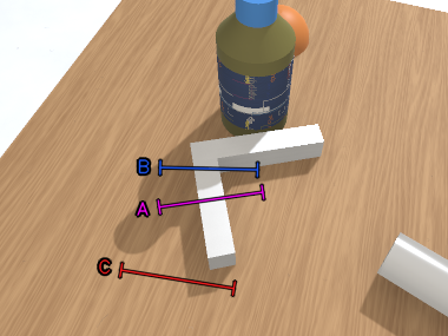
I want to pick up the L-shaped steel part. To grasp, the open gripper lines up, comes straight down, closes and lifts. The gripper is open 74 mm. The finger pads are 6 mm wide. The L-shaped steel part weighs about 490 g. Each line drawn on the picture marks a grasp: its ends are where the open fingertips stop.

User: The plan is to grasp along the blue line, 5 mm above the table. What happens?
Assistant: It's held firmly, and lifts cleanly.
